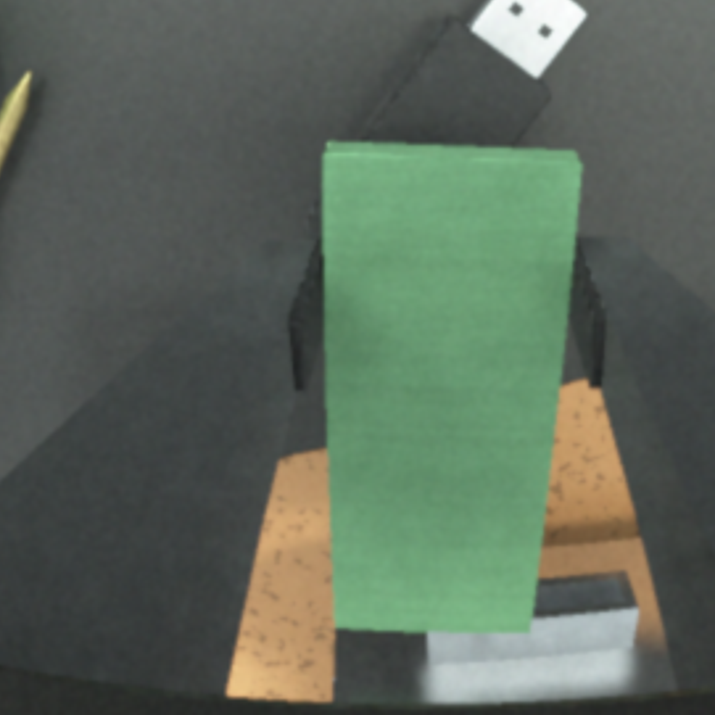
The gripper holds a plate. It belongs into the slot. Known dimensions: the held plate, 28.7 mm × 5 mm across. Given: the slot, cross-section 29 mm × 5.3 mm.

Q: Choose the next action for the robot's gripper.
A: Swing the plate's rear end 3° to the left, pivoting on its tip. Turn it 4° anticlockwise, as seen from its rear end. Move the plate 15 mm to the right and 7 mm away from the viewer. Then slide it straight in.
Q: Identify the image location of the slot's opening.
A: (530,598)
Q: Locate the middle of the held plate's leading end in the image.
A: (432,621)
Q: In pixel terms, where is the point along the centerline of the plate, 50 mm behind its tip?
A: (445,331)
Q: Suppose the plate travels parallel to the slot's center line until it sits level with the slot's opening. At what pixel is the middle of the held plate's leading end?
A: (432,630)
